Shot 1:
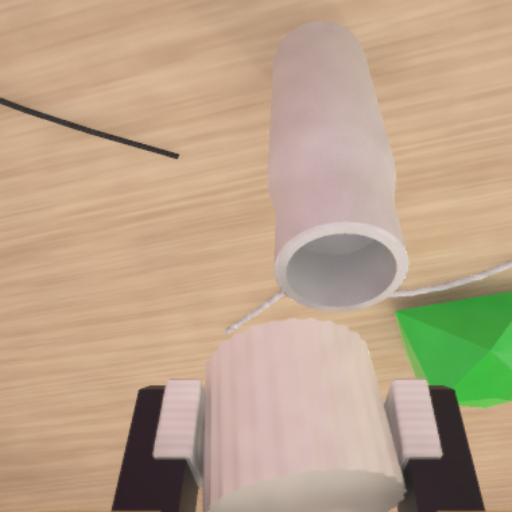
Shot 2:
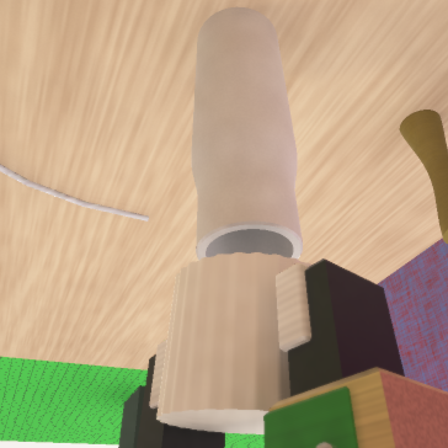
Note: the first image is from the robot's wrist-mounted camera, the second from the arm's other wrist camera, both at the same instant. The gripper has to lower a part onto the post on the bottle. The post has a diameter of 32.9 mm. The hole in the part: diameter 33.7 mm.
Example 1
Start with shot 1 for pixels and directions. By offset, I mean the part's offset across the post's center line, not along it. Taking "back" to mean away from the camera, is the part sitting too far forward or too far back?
too far back

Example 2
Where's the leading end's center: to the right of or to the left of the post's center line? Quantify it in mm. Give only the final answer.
13.7 mm left

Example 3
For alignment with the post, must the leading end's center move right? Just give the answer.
Yes

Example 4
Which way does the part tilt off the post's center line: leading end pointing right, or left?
Left

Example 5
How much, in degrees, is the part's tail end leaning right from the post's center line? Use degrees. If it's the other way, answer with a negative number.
+7
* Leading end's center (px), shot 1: (288, 367)
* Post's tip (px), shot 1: (341, 272)
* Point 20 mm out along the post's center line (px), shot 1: (348, 343)
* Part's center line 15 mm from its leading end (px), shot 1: (296, 432)
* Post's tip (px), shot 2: (249, 253)
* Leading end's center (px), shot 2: (252, 285)
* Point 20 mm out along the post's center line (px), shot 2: (253, 317)
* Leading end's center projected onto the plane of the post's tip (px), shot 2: (248, 221)
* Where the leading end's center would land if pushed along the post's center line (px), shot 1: (288, 301)

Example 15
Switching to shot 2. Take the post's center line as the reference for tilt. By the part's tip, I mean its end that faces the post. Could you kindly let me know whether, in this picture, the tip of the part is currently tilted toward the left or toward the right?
The tip is tilted toward the right.
